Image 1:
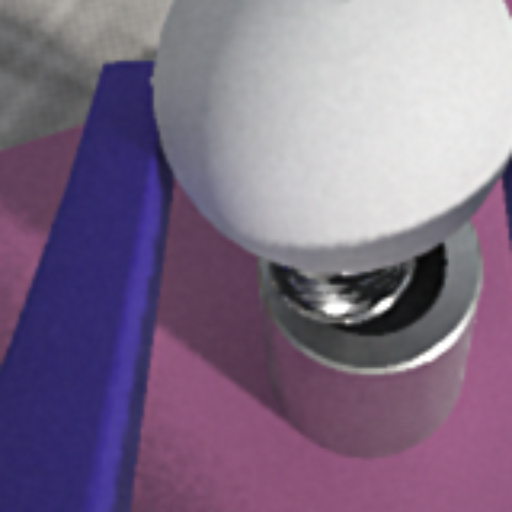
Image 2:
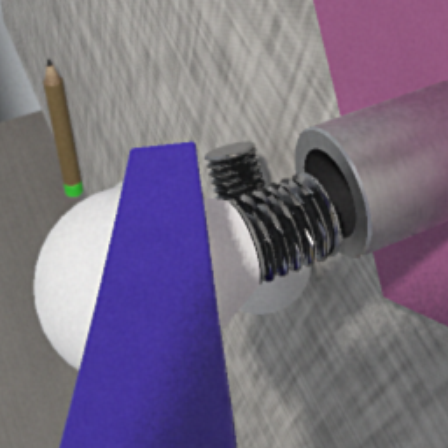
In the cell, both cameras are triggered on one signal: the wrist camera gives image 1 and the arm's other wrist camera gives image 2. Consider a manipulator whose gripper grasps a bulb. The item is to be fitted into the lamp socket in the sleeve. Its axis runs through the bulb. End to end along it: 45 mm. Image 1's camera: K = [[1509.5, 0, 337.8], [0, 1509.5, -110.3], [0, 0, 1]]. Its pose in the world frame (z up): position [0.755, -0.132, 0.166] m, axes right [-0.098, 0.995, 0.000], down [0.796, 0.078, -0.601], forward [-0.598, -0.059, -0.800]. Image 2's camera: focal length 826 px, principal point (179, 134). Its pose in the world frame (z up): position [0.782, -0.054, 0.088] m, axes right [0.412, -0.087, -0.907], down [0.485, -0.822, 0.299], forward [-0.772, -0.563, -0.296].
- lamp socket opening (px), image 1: (370, 260)
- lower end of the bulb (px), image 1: (340, 255)
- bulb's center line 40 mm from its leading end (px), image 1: (337, 18)
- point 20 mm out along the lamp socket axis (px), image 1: (374, 163)
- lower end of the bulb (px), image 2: (319, 213)
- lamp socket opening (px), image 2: (328, 193)
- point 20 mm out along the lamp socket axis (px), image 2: (211, 237)
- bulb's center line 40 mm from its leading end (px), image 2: (72, 307)
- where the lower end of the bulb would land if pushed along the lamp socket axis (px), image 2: (330, 209)
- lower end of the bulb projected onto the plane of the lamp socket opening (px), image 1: (340, 264)

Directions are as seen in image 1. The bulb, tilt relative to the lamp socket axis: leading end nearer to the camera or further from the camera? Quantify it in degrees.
nearer, 1°

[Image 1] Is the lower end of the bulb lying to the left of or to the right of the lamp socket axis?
left

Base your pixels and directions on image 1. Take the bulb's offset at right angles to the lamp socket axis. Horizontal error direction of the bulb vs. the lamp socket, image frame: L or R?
L

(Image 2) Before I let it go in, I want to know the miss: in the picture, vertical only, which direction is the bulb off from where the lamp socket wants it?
Down

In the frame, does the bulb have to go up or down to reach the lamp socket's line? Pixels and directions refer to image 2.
It has to go up in the frame.
